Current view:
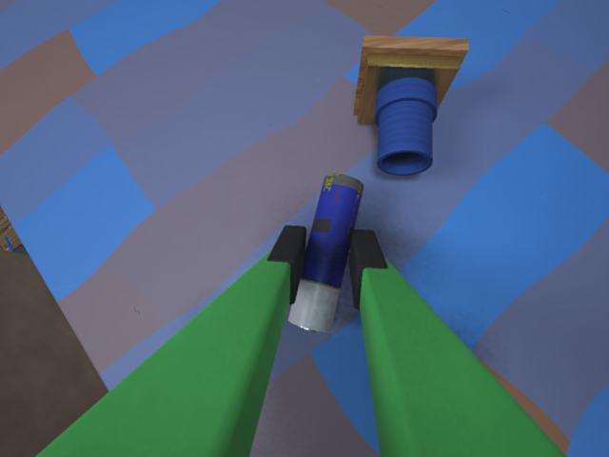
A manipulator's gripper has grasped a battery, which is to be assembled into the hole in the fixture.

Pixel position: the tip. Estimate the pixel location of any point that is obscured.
[344, 181]

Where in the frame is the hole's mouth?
[404, 163]

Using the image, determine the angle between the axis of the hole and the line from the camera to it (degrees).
62 degrees

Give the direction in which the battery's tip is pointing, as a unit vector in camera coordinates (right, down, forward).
[0.25, -0.95, 0.18]

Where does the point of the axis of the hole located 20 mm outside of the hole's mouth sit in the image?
[403, 206]

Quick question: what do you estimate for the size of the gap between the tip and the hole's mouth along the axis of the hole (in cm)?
0.89 cm

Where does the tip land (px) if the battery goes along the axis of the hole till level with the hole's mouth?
[345, 164]

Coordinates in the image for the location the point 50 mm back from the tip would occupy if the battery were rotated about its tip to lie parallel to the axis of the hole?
[335, 293]

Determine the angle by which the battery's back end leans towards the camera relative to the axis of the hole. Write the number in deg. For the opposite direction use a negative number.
-3

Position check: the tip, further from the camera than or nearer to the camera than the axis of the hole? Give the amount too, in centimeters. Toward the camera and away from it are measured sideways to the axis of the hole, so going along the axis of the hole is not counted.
Further, 0.04 cm

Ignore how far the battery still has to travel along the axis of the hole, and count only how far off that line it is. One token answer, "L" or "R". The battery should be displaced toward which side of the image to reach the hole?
R

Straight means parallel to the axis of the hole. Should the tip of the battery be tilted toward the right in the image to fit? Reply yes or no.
no

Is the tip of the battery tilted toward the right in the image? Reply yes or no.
yes
